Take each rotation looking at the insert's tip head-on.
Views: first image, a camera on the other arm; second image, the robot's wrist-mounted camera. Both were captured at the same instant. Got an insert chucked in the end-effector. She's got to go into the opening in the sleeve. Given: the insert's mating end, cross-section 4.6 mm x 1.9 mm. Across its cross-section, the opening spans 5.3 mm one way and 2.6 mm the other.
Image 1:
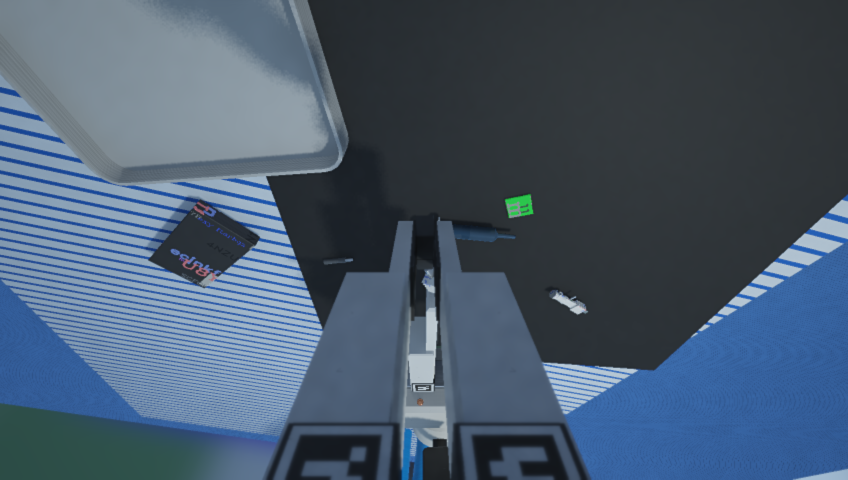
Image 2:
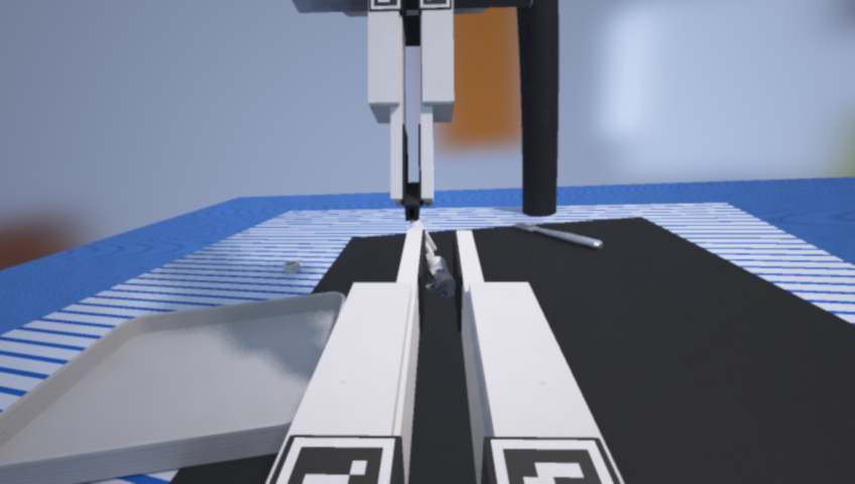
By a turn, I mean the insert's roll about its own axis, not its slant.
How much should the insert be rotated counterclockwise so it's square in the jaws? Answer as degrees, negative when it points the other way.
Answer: +25
